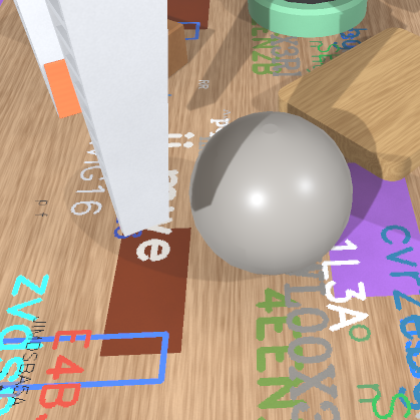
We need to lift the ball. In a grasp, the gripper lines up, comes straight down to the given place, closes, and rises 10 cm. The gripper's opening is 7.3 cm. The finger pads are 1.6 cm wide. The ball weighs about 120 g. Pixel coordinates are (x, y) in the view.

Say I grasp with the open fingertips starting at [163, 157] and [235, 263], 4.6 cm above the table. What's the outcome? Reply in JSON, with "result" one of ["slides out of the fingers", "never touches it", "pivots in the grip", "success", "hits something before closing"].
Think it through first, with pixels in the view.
Way in: clear.
The fingers overlap it by 1.3 cm from their tips.
They meet a corner or a slope.
That's too steep for friction to hold.
Answer: {"result": "slides out of the fingers"}
